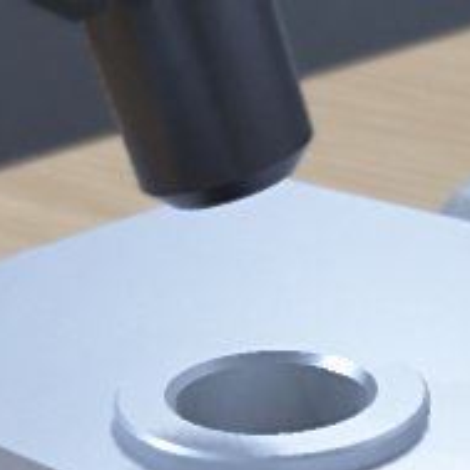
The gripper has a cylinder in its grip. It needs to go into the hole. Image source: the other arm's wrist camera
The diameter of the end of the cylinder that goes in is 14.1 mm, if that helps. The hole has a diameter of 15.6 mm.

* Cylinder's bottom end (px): (234, 184)
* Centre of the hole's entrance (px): (271, 390)
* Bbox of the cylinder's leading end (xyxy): [172, 158, 296, 210]
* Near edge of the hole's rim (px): (273, 430)
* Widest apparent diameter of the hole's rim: 193 px
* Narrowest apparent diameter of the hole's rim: 76 px
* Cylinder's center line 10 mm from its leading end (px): (193, 57)
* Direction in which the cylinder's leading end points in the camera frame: [0.30, 0.84, 0.45]
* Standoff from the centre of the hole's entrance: 16.0 mm
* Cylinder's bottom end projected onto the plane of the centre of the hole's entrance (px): (242, 377)
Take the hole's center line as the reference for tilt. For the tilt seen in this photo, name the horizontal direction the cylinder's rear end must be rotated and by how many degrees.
Right, 15°
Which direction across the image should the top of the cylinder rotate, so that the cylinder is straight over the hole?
Right
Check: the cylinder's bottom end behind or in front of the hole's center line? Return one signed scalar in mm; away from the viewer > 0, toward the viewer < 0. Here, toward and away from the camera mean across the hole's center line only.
+2.9
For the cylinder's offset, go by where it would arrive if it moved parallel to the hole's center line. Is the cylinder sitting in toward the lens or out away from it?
out
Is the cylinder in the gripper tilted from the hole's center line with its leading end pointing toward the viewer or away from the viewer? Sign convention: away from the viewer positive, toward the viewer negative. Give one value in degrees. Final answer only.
-2
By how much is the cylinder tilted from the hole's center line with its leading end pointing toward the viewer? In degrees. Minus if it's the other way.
+2
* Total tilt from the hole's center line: 15°
